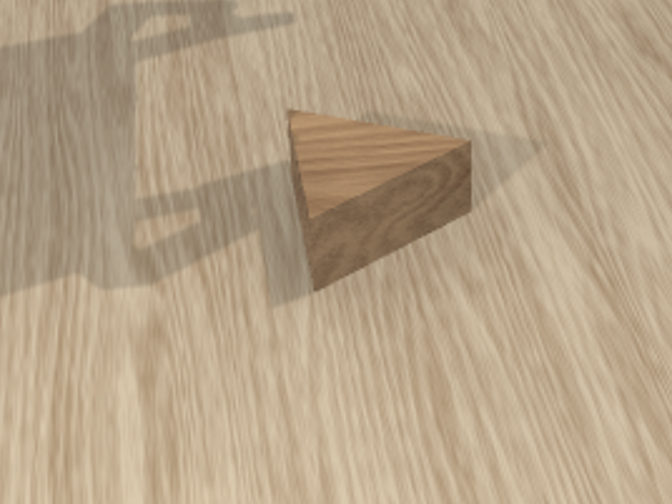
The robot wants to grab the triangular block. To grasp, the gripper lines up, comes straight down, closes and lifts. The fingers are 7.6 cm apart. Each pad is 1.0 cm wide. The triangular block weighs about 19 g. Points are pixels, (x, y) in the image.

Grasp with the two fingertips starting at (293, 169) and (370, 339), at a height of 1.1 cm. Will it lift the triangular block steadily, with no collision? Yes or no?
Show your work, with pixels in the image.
Way in: a finger hits the triangular block at (306, 127).
Answer: No
